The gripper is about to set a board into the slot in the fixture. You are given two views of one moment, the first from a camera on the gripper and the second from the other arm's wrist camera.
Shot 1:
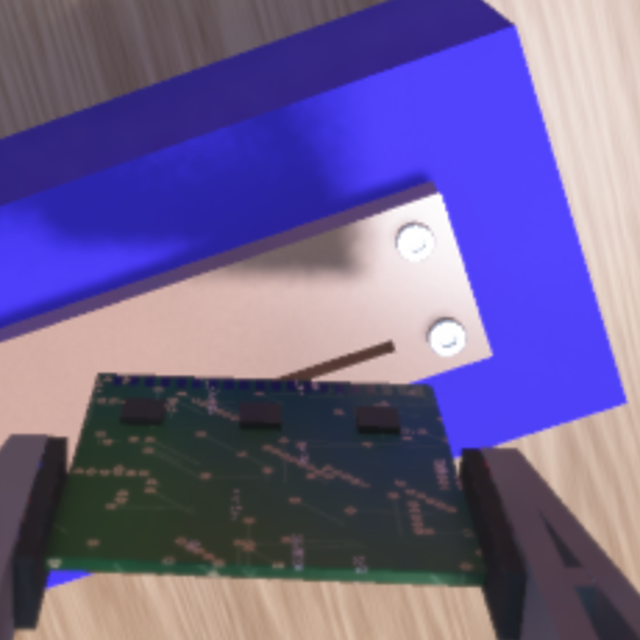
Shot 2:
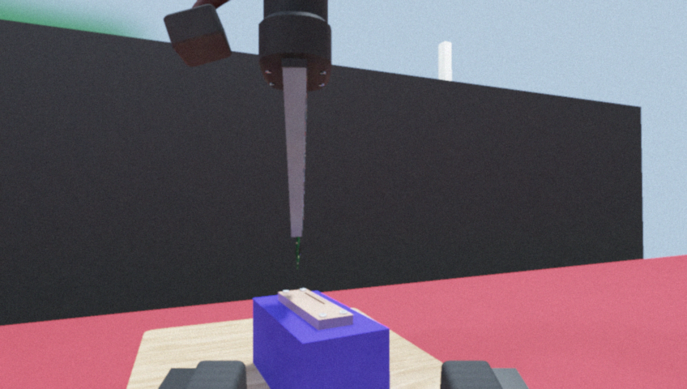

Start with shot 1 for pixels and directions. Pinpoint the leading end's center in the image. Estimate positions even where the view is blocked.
(264, 384)
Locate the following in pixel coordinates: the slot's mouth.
(256, 390)
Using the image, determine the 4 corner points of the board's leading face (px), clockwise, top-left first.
(99, 372), (430, 384), (429, 395), (99, 383)
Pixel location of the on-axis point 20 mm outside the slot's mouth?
(259, 449)
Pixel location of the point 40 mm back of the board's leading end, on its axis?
(264, 538)
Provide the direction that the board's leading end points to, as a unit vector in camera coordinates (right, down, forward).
[0.03, -0.30, 0.95]
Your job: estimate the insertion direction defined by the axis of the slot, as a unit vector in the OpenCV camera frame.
[0.00, -0.30, 0.95]
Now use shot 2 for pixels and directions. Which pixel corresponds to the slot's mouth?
(314, 298)
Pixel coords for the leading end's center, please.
(298, 264)
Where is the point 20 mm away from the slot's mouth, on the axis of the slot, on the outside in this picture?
(314, 273)
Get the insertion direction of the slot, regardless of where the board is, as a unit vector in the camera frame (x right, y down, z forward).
[0.01, 1.00, -0.01]
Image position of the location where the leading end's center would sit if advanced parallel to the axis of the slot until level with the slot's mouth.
(298, 298)
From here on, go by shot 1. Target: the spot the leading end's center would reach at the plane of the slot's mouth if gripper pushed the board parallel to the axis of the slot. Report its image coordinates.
(259, 309)
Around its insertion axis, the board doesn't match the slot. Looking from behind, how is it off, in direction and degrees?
Clockwise by 21°
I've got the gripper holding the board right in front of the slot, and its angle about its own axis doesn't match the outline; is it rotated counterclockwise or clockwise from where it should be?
It's rotated 21° clockwise from where it should be.
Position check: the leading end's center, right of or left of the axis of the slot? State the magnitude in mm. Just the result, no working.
right, 1.2 mm
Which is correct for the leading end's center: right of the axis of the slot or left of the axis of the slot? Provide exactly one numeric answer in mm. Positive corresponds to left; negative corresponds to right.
-1.2
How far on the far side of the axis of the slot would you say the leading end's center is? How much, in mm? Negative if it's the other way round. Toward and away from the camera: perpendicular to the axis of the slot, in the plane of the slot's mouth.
-12.9
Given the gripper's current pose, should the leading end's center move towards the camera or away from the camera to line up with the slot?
away
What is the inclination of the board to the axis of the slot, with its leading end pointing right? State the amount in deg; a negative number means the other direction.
1
